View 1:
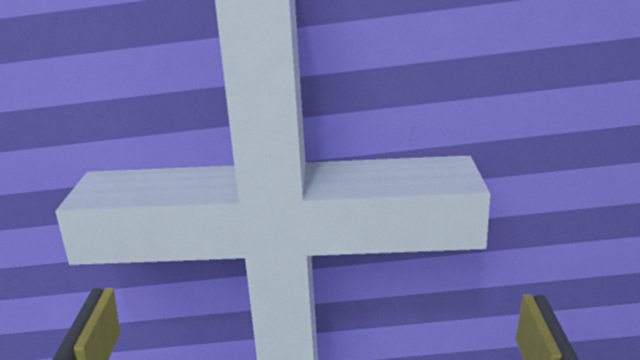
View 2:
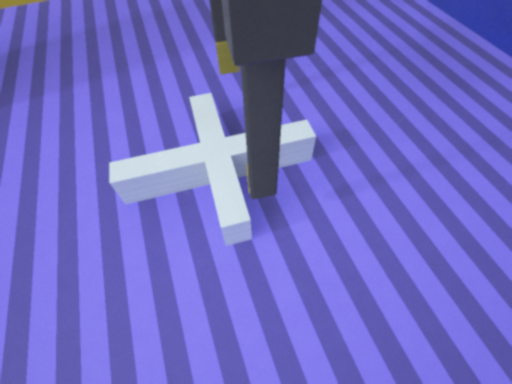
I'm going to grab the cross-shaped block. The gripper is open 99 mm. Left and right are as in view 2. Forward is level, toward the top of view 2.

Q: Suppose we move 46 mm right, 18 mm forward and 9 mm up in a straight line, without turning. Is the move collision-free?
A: Yes.
